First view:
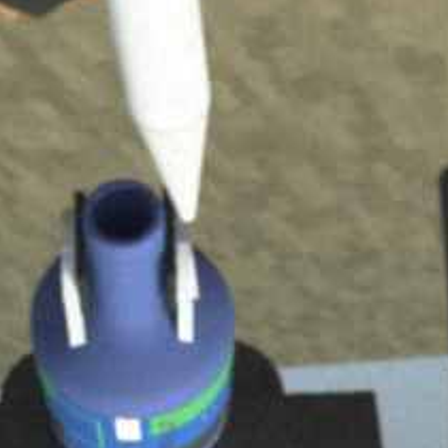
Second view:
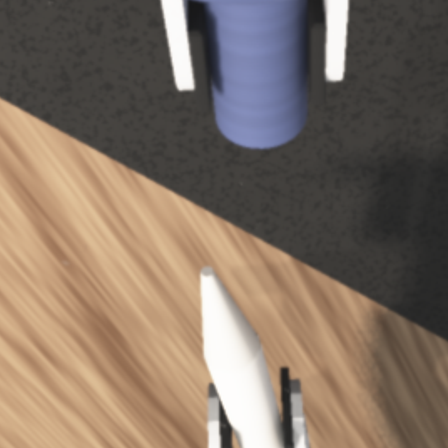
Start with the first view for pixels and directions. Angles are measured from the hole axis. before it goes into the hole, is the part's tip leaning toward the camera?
yes

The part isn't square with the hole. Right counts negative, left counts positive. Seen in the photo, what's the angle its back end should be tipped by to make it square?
-5°

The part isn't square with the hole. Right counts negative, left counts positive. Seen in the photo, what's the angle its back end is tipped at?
5°

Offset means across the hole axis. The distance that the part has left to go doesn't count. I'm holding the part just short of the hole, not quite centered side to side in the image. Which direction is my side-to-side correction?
Leftward.

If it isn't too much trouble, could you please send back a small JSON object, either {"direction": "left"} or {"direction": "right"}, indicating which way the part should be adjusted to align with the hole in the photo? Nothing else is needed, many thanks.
{"direction": "left"}

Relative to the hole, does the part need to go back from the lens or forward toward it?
Back from the lens, 13.5 mm.

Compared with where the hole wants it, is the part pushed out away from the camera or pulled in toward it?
Pulled in
